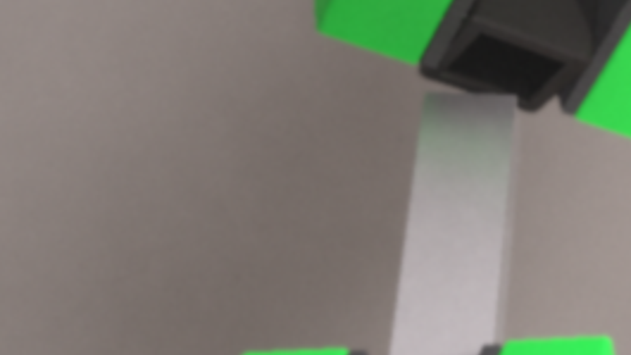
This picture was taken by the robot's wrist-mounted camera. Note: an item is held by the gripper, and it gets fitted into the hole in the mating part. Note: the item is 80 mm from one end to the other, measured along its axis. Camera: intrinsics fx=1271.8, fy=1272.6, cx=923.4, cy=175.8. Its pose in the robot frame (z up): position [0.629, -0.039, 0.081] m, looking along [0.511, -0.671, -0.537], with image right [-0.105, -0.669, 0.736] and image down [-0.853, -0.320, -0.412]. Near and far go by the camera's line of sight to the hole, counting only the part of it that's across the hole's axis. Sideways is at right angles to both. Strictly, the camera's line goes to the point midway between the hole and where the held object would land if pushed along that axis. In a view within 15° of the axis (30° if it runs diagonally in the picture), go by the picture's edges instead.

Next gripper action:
Twist the item 29° clockwise, as seen from its tail end. Shift the item 2 mm right and 7 mm to the near side. Then push it straight in.
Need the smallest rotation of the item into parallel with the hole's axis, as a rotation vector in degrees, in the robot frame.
[0, -1, -1]
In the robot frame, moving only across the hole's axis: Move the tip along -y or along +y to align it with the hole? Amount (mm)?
1 mm +y
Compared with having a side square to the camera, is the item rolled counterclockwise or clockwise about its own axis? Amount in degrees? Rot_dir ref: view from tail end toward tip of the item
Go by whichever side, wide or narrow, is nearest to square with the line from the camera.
8° counterclockwise
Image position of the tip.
(474, 115)
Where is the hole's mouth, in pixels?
(505, 70)
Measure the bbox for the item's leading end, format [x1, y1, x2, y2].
[424, 91, 520, 138]
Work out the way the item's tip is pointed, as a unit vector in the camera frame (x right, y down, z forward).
[-0.07, -0.88, 0.47]
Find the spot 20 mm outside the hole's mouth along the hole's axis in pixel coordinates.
(483, 251)
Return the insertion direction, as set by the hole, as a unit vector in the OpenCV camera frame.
[-0.05, -0.88, 0.47]
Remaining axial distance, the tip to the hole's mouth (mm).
2 mm
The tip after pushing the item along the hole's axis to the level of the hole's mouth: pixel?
(476, 100)
